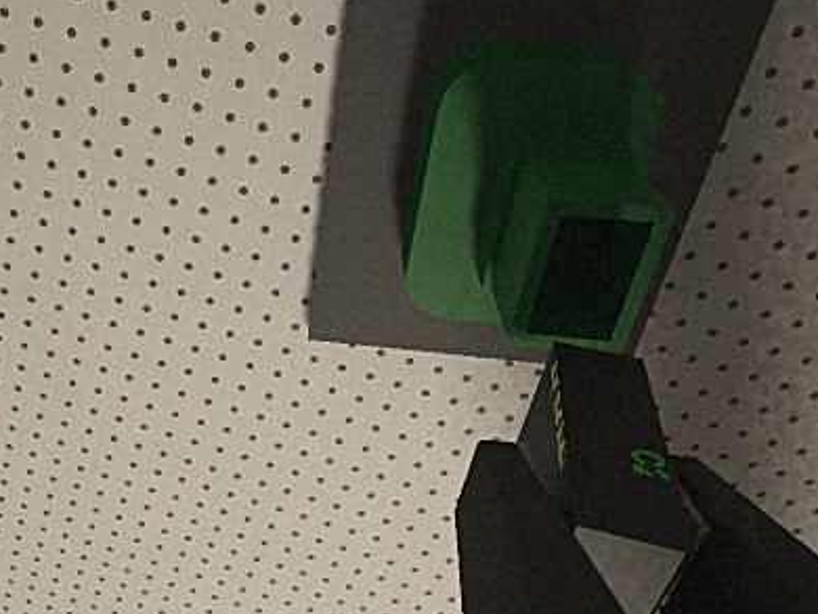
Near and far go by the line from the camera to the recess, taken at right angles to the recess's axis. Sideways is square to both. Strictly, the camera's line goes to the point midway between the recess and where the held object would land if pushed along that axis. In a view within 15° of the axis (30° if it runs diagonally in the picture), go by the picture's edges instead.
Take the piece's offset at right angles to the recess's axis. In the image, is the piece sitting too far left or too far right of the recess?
Left
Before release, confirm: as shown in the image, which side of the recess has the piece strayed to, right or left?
Left
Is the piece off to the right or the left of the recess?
It's off to the left.
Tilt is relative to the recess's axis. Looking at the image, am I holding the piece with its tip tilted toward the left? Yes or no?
No
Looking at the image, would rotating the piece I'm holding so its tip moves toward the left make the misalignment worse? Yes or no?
No
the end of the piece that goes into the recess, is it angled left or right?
right
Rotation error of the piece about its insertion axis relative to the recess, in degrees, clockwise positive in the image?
+2
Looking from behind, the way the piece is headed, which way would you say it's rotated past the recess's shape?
Clockwise.
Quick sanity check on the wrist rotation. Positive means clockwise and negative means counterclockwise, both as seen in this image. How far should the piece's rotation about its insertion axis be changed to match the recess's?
-2°
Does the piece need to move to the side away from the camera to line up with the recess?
No
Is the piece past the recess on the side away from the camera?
Yes
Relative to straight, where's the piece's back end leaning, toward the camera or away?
It's leaning toward the camera.
